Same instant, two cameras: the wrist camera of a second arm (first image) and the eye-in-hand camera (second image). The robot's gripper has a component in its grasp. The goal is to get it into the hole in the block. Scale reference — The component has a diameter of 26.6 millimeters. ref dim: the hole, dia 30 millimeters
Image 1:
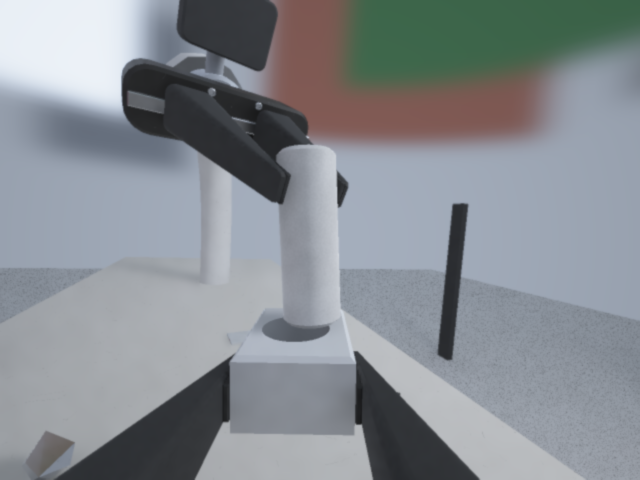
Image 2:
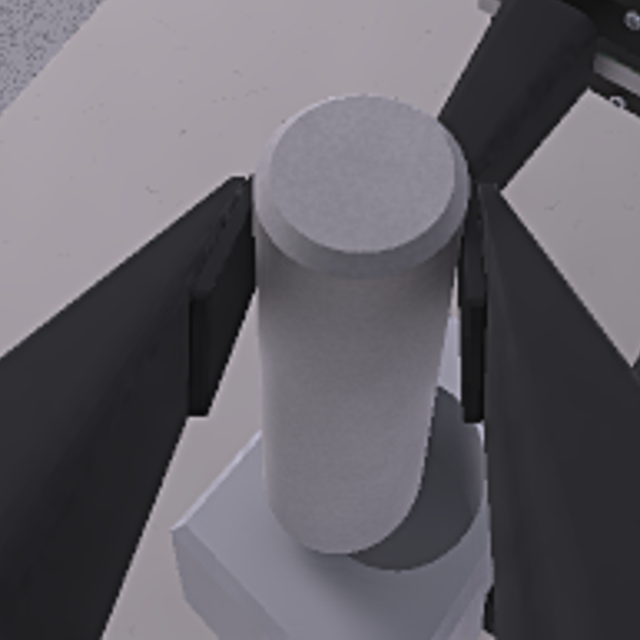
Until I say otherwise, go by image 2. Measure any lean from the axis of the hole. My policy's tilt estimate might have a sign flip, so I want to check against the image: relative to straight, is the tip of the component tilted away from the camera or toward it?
The tip is tilted away from the camera.

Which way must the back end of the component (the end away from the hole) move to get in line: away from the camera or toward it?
Away from the camera

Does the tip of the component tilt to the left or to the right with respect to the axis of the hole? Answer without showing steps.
Left

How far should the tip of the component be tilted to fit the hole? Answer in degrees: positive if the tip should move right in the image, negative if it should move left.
+2°

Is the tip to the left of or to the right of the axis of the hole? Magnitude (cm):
Left, 0.9 cm

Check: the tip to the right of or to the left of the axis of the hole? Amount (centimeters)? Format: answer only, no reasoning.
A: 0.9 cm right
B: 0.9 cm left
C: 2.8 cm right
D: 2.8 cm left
B

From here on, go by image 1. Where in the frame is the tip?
(312, 319)

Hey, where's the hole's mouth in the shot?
(296, 327)

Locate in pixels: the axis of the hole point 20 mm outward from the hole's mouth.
(296, 283)

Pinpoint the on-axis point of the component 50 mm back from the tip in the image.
(308, 211)

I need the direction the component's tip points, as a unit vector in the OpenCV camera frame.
[0.03, 1.00, 0.07]

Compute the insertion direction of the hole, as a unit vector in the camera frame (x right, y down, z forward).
[-0.01, 1.00, 0.06]

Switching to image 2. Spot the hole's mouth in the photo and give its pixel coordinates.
(398, 465)

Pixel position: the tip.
(343, 464)

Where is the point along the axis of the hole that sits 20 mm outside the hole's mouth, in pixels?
(401, 401)

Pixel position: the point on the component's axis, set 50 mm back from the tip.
(354, 293)

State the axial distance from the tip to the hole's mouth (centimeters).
0.2 cm

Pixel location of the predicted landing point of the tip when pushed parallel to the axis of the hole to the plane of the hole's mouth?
(343, 469)

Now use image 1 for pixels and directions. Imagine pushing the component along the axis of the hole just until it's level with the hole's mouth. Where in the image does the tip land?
(312, 322)
